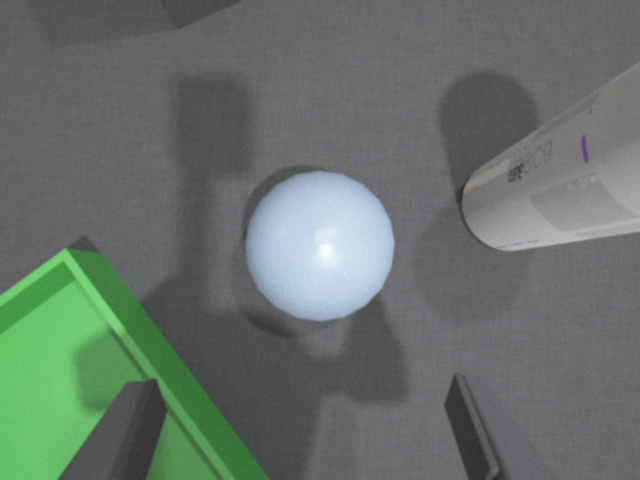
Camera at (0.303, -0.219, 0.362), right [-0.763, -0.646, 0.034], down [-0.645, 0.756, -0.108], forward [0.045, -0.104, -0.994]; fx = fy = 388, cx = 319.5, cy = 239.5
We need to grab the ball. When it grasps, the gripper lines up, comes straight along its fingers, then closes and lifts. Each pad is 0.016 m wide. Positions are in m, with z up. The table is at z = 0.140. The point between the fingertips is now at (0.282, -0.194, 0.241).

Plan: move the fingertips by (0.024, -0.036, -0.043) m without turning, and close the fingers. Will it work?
No
